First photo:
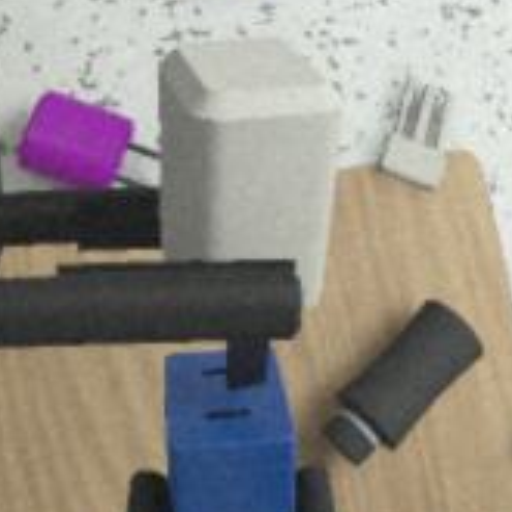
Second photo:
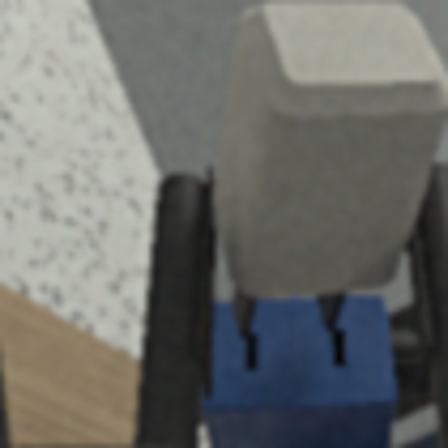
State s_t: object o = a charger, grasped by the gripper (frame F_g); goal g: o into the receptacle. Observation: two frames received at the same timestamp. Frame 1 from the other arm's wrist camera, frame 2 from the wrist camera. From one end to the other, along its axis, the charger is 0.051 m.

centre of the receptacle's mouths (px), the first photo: [225, 392]
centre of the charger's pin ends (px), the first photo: [233, 359]
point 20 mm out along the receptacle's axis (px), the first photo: [221, 281]
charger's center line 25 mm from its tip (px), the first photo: [240, 229]
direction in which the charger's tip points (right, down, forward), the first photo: [-0.03, 0.70, 0.71]
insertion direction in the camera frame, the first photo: [0.03, 0.82, 0.57]
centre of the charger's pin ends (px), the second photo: [283, 320]
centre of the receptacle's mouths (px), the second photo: [295, 349]
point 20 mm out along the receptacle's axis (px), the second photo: [289, 264]
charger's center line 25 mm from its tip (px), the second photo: [312, 199]
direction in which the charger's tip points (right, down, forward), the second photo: [-0.18, 0.76, 0.62]
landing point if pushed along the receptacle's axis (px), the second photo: [284, 340]
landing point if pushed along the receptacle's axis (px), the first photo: [234, 386]

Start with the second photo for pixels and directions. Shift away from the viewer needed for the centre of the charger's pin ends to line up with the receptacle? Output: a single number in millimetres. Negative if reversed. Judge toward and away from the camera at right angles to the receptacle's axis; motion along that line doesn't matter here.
-2

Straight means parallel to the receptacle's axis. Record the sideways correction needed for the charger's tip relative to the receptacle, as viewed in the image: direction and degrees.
Right, 11°

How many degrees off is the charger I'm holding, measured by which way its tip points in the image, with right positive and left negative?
-11°

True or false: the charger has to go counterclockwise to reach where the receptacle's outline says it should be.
False.

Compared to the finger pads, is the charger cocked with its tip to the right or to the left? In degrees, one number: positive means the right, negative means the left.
-11

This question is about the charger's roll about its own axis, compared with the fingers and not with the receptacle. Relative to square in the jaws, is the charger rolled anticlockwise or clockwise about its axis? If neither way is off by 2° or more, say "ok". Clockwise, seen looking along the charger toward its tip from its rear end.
anticlockwise

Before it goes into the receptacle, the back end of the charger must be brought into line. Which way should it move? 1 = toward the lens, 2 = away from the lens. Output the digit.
1

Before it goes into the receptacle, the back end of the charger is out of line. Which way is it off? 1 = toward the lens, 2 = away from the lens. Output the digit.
2
